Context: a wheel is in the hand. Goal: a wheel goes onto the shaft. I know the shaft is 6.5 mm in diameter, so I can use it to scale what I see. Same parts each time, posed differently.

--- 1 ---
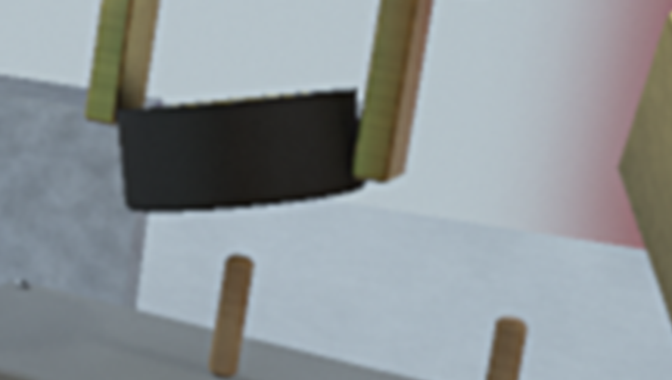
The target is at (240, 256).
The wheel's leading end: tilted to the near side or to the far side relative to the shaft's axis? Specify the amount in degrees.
near side, 5°
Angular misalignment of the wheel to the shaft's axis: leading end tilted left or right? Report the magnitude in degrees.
right, 15°
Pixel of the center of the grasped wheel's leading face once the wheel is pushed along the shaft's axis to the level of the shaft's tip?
(235, 258)
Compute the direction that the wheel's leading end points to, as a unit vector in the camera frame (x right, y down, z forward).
[0.09, 1.00, -0.03]

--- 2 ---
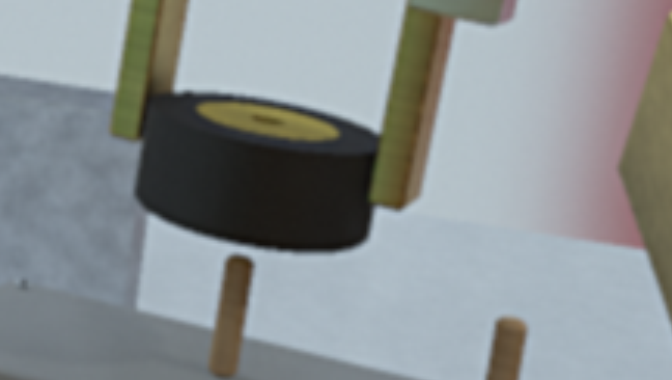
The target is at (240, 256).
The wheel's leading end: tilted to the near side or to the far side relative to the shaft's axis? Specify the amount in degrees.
far side, 4°
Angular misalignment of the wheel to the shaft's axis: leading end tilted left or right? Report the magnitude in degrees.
left, 1°
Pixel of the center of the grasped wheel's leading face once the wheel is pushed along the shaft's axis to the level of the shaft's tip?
(243, 256)
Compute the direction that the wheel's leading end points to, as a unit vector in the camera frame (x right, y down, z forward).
[-0.17, 0.98, 0.15]

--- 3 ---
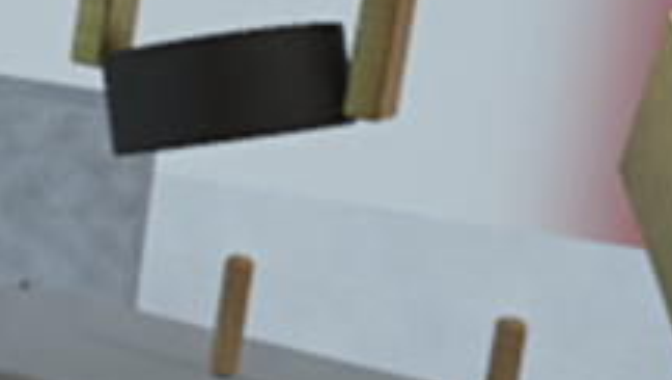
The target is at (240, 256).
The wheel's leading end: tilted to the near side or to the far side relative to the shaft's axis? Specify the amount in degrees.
near side, 7°
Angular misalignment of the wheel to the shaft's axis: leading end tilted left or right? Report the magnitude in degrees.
right, 17°
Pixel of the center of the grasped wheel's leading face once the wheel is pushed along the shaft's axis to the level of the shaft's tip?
(215, 259)
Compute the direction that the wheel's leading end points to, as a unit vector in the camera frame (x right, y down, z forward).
[0.14, 0.99, -0.06]

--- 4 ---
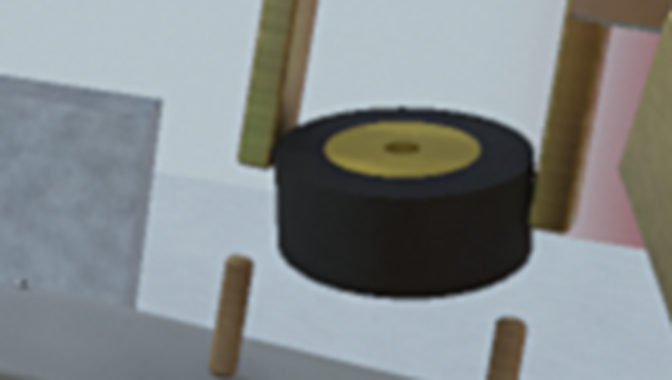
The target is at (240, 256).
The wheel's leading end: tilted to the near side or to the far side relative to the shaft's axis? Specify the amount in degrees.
far side, 14°
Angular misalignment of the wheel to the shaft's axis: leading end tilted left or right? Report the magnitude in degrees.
right, 10°
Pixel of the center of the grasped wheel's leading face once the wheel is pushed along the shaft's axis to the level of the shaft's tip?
(393, 295)
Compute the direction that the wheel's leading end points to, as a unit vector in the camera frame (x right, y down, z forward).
[0.06, 0.96, 0.28]

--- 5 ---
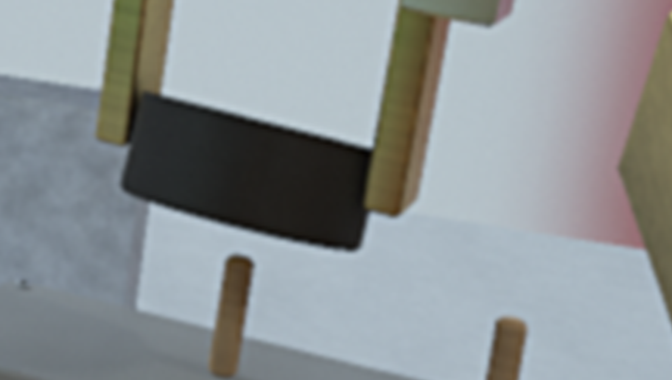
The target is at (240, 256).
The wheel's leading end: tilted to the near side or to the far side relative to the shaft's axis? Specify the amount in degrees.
near side, 7°
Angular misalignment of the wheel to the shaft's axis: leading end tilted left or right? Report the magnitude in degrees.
left, 5°
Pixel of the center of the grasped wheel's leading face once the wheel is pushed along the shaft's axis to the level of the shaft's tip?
(231, 266)
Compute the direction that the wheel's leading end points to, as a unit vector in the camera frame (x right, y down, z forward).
[-0.25, 0.97, -0.04]

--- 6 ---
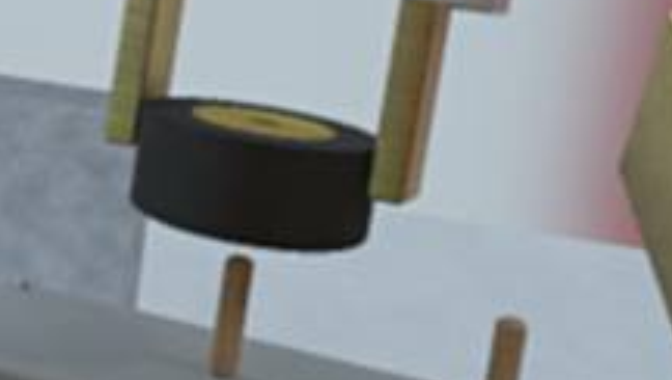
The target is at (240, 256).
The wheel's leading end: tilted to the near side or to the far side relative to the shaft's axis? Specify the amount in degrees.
far side, 2°
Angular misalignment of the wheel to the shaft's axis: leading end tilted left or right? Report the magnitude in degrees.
0°
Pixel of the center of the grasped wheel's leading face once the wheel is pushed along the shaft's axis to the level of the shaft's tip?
(241, 259)
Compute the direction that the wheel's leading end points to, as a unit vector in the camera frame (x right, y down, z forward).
[-0.15, 0.98, 0.11]

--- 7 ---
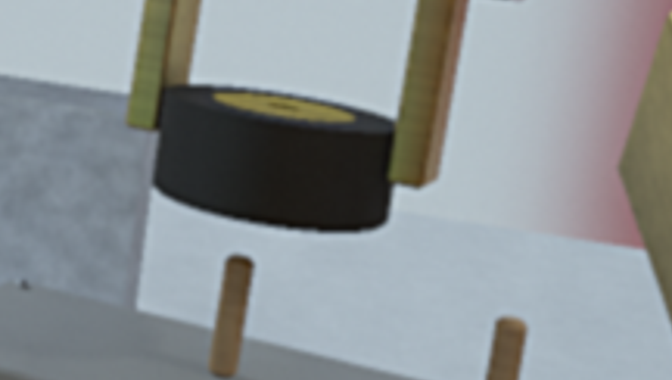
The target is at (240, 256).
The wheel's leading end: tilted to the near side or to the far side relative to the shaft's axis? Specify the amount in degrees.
far side, 1°
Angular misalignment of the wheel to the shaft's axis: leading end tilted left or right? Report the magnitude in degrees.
0°
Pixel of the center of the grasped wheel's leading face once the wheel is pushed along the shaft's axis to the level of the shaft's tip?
(259, 258)
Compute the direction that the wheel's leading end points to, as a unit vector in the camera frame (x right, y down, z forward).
[-0.15, 0.98, 0.09]

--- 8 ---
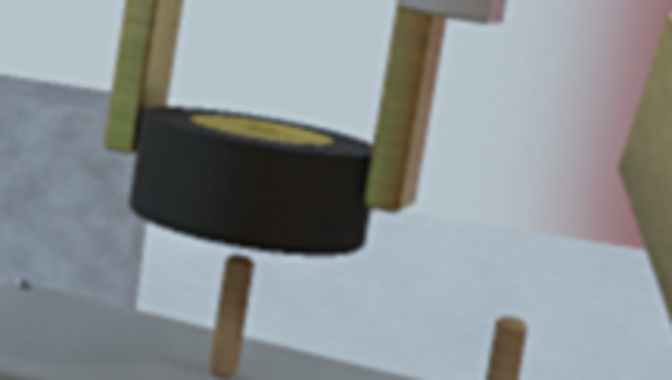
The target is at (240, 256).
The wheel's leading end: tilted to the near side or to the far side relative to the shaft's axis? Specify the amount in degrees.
0°
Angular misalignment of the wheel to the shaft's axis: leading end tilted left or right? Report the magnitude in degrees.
0°
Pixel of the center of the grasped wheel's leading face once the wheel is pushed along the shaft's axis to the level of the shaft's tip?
(240, 256)
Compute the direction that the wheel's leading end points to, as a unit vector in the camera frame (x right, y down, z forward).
[-0.16, 0.99, 0.07]
